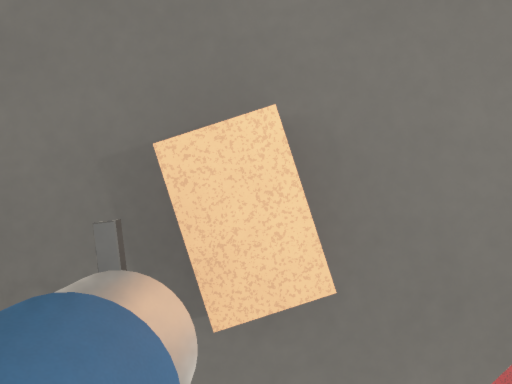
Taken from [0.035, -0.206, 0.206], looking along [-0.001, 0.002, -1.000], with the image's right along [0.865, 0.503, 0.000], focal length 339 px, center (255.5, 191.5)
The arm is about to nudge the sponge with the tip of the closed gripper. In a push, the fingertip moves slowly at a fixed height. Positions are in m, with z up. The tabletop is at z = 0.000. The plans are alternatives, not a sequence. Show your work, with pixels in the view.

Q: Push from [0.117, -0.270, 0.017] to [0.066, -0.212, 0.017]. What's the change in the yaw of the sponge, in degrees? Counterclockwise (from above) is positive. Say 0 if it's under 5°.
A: Center of mass: [245, 216]
Path: [325, 365] to [298, 228]
Looking along the push, its line passes 0.028 m right of the center of mass.
Pushing on the right turns it counterclockwise.
Answer: 22

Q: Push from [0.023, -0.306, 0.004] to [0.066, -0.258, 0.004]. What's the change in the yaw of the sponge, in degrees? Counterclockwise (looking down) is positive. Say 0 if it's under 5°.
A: Center of mass: [245, 216]
Path: [154, 327] to [257, 293]
Looking along the push, its line passes 0.046 m right of the center of mass.
Pushing on the right turns it counterclockwise.
Answer: 22

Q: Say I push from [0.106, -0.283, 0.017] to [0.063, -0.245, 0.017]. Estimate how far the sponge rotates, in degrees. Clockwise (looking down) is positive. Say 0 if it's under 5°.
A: Center of mass: [245, 216]
Path: [295, 376] to [263, 277]
The line of the push goes through the center of mass.
That leaves almost no lever to turn it.
Answer: 0

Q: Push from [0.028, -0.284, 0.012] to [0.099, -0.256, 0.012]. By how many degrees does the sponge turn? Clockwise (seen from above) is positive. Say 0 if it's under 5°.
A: Center of mass: [245, 216]
Path: [176, 303] to [309, 323]
Looking along the push, its line passes 0.055 m right of the center of mass.
Pushing on the right turns it counterclockwise.
Answer: -36
